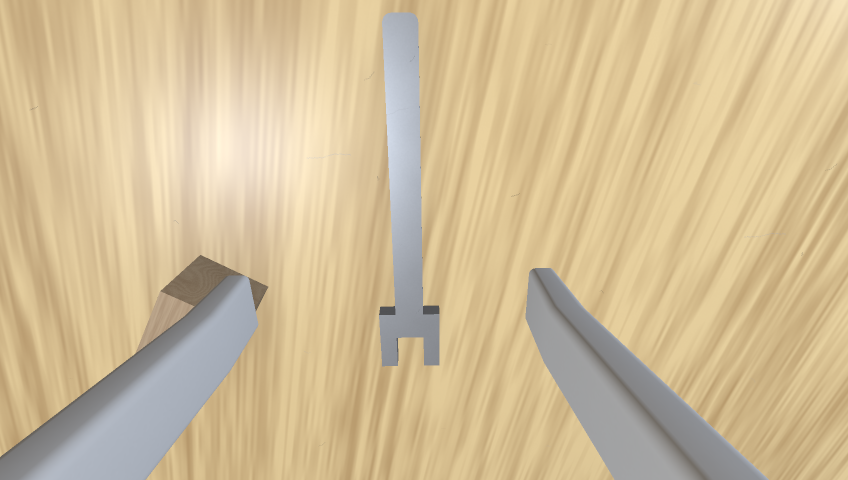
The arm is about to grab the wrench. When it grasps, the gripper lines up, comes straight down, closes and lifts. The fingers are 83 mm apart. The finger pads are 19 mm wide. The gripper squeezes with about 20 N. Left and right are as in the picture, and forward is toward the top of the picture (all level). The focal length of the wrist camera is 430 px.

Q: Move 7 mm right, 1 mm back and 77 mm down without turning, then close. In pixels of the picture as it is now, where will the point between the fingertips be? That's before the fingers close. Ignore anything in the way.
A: (414, 216)

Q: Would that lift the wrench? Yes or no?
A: Yes

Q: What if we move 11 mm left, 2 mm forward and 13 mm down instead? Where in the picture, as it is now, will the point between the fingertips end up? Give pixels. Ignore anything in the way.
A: (359, 273)

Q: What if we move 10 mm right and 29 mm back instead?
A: (422, 374)

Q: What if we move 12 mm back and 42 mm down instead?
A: (397, 271)

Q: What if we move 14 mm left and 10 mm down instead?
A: (349, 284)

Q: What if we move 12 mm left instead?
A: (350, 299)

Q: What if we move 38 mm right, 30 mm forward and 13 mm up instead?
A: (534, 220)

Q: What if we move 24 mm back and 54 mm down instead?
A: (399, 282)

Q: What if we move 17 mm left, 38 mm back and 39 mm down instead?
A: (359, 330)
